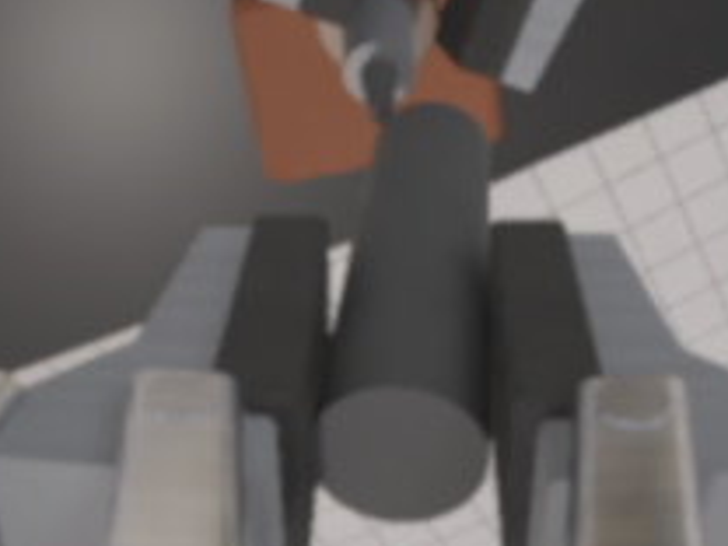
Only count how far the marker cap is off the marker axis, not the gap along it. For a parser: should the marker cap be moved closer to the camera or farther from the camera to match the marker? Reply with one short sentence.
It should be moved closer to the camera.
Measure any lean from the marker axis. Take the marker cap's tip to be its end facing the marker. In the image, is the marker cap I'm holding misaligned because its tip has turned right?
Yes
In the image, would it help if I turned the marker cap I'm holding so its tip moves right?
No
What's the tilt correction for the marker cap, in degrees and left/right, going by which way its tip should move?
5° left
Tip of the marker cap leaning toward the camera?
No
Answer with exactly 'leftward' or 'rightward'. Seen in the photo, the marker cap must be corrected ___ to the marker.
leftward
